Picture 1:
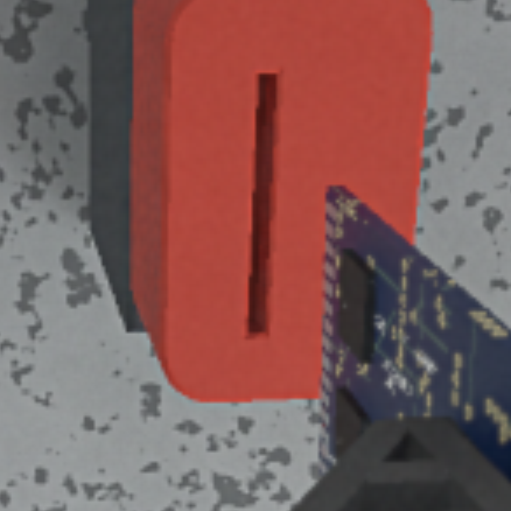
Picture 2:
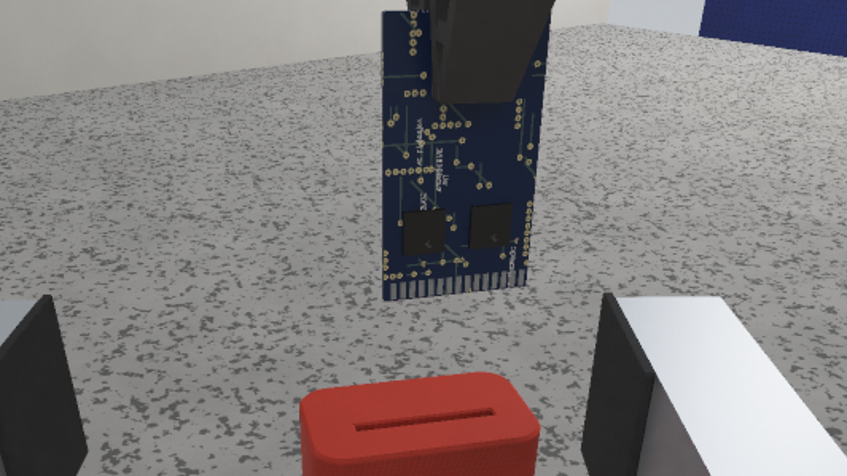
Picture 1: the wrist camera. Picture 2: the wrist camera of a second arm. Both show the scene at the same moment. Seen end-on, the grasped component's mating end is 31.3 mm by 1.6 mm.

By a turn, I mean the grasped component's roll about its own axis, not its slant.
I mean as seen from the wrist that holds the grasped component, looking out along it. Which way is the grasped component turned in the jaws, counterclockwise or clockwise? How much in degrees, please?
2 deg counterclockwise
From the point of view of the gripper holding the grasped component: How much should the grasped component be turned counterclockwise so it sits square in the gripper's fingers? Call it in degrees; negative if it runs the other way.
-2
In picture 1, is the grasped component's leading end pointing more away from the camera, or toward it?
away
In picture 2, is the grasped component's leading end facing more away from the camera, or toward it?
away
